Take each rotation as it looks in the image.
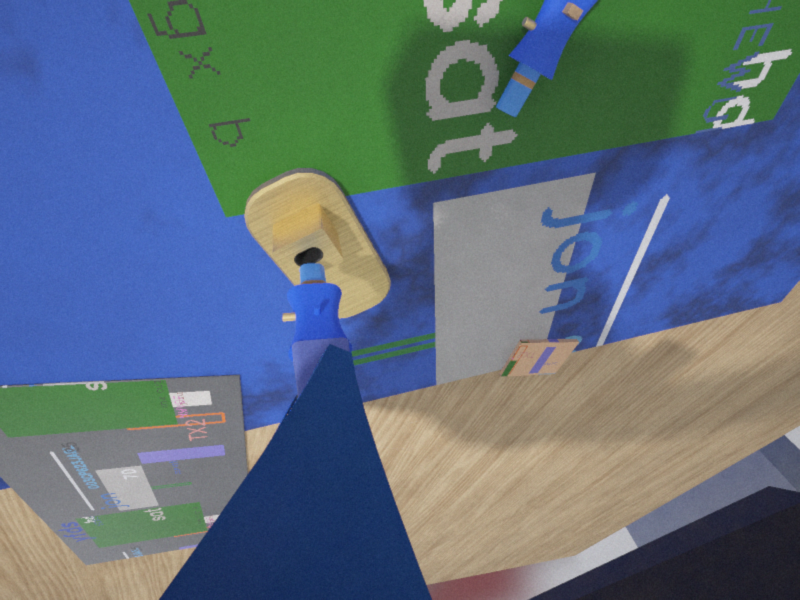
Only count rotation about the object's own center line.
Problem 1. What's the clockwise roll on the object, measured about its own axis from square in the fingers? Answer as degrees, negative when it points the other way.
-24
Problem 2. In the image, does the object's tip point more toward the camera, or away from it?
away
